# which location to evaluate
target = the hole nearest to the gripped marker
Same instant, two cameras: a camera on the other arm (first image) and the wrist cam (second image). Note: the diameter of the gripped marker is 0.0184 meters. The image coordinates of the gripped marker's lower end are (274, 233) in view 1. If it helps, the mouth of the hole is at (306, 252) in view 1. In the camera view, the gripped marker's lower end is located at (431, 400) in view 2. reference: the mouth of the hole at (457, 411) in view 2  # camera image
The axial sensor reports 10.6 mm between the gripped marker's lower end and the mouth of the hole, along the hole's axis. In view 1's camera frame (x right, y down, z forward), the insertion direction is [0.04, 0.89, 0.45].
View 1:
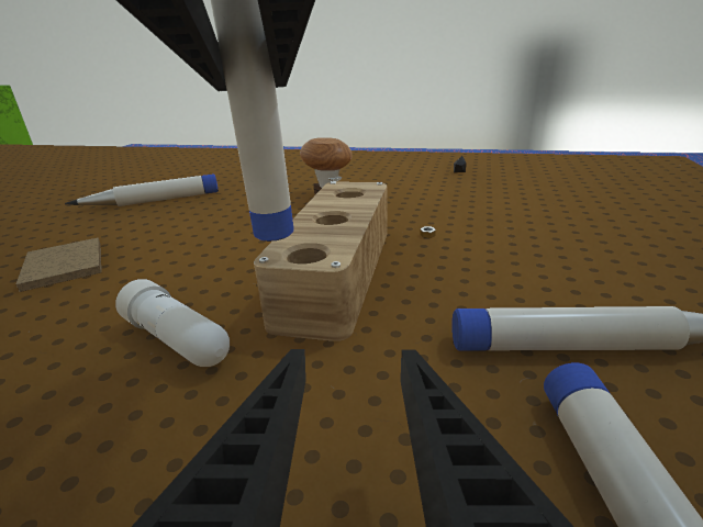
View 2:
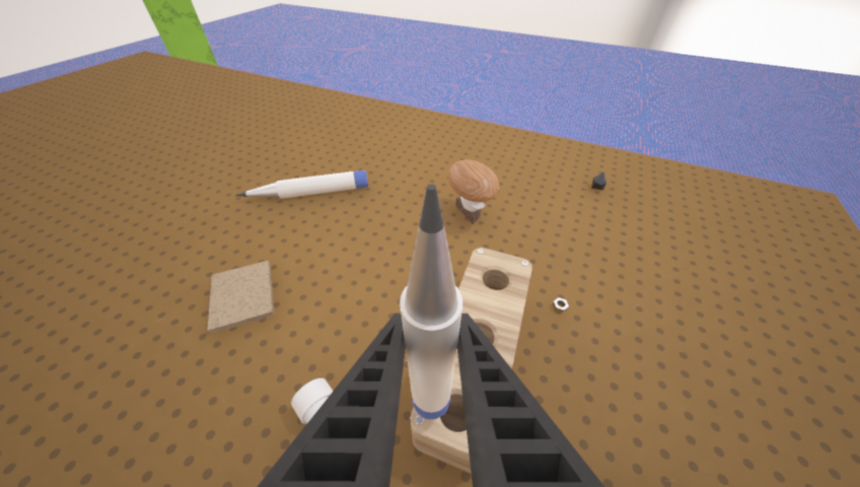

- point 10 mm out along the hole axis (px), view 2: (458, 404)
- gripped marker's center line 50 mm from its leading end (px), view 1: (256, 120)
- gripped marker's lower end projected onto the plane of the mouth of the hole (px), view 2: (430, 407)
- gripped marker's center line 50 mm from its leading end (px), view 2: (431, 359)
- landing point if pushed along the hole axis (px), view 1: (277, 254)
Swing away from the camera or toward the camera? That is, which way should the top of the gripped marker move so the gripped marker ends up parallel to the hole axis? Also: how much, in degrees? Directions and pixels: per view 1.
away, 2.3 deg
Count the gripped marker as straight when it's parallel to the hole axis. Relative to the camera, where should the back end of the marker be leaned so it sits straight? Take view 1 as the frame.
Away from the camera
